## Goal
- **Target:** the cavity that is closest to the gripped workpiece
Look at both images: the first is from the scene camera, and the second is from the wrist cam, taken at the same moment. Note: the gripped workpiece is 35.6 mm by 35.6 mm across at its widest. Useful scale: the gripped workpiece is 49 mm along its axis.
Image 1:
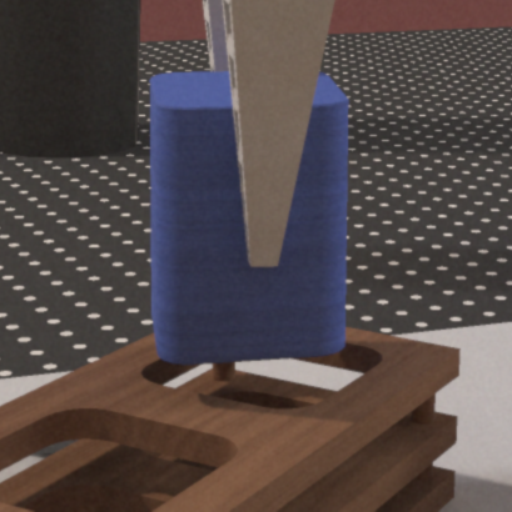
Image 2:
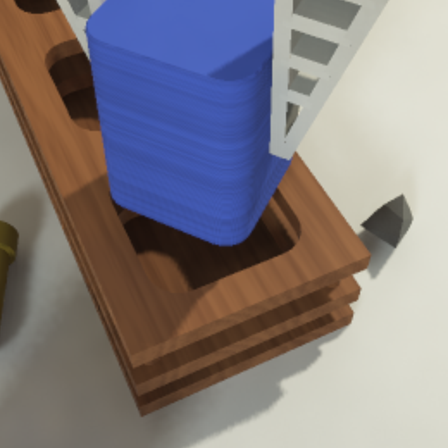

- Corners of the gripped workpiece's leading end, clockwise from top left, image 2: (173, 104), (299, 148), (238, 255), (100, 198)
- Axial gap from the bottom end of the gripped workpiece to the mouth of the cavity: 8.2 mm
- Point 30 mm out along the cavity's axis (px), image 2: (203, 124)
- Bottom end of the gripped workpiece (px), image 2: (203, 173)
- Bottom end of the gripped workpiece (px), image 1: (246, 329)
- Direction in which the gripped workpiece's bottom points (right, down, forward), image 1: [-0.03, 0.99, 0.15]
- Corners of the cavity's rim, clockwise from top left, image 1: (124, 376), (234, 321), (396, 352), (300, 415)
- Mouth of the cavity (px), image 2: (203, 209)
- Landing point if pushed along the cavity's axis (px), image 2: (203, 194)

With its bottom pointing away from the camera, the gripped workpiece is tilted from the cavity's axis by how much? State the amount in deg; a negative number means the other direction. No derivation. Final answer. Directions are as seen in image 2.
-1

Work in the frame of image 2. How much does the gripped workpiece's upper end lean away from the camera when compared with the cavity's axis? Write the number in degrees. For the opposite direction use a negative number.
+1
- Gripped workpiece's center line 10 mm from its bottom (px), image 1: (246, 280)
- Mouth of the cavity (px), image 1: (264, 364)
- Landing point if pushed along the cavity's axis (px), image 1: (245, 369)

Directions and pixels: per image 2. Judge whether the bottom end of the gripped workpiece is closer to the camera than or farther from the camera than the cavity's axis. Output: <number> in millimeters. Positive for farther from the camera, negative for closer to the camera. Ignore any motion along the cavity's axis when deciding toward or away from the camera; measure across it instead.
+4.7

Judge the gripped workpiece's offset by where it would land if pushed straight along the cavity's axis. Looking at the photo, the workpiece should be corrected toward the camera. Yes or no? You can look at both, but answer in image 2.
Yes

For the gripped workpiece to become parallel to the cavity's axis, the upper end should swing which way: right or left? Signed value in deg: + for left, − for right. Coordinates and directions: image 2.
0
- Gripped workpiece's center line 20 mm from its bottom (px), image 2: (202, 113)
